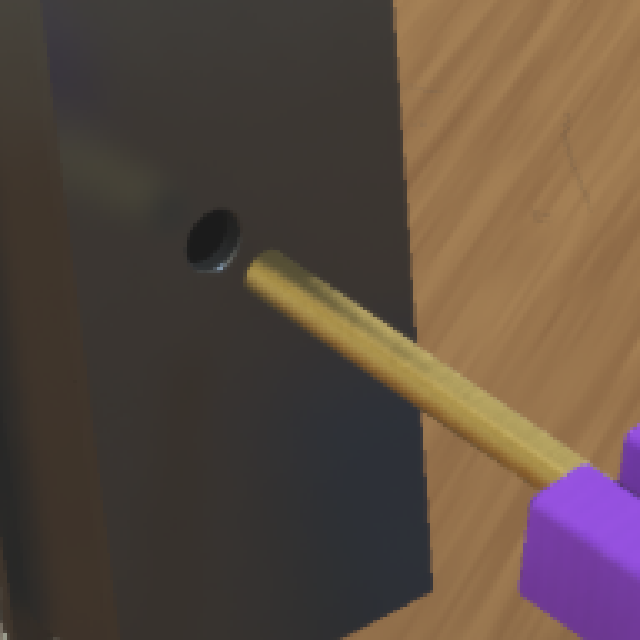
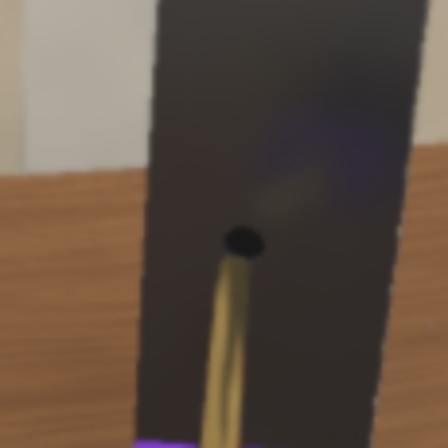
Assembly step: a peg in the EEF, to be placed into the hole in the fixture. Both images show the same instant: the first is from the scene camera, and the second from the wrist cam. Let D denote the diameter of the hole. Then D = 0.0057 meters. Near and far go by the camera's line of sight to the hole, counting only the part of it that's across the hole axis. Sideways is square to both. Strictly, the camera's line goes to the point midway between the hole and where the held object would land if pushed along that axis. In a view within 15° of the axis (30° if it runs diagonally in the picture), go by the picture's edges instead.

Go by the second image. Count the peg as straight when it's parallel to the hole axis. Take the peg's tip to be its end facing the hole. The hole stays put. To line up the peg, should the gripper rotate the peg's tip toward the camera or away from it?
Rotate the tip 9.1° away from the camera.
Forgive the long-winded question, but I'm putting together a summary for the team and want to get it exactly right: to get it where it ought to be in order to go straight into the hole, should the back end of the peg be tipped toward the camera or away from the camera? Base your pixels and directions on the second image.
Toward
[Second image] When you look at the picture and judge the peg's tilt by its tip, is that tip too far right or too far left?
The tip is too far left.
